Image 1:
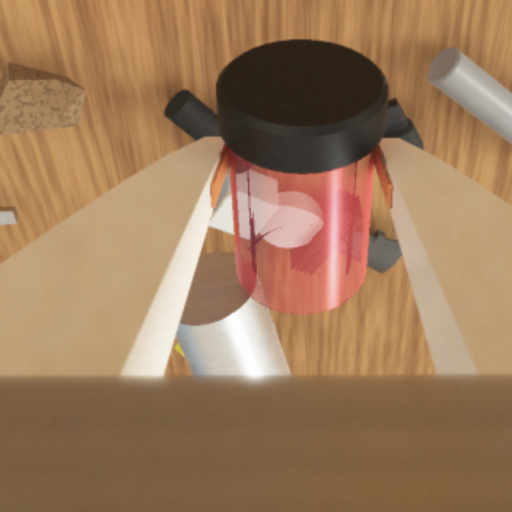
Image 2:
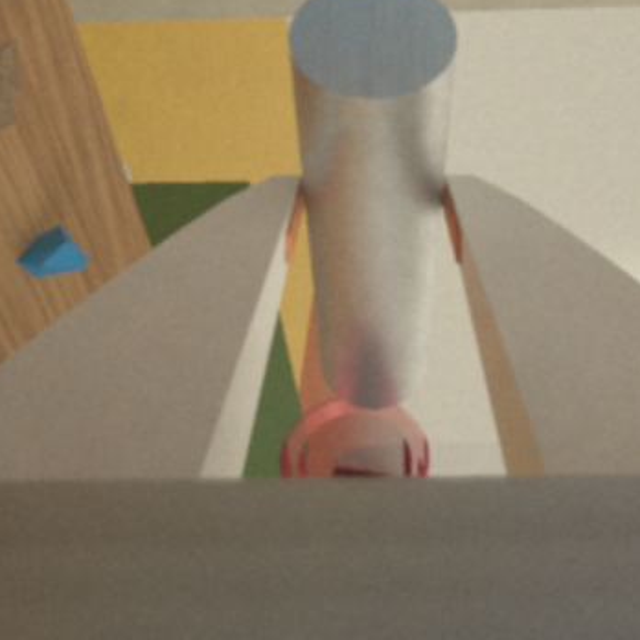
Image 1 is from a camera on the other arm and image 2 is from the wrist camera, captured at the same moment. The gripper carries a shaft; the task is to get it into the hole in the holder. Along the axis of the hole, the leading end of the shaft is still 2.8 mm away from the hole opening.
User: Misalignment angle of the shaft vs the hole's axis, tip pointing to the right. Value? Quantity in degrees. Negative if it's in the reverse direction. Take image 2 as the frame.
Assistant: -1
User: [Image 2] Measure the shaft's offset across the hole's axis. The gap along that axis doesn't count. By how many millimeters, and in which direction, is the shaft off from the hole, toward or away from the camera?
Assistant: 19.5 mm away from the camera
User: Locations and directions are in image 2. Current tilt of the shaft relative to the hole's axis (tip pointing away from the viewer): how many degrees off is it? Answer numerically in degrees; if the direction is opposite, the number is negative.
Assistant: 12
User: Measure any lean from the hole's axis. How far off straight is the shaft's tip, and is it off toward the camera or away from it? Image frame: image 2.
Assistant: 12°, away from the camera
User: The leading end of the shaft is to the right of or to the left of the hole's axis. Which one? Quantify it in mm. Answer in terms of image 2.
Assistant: right, 4.5 mm
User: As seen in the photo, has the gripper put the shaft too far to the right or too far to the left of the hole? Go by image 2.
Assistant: It has put it too far to the right.
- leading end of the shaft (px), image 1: (208, 286)
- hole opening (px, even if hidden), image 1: (301, 265)
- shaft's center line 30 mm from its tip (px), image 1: (243, 373)
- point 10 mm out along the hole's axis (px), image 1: (301, 296)
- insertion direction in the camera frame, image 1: [0.02, -0.79, -0.61]
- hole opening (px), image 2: (354, 455)
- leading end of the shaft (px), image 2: (373, 359)
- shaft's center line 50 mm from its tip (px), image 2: (373, 218)
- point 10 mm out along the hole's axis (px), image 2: (352, 424)
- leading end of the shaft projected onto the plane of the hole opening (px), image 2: (374, 368)
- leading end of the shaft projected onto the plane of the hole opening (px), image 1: (207, 277)
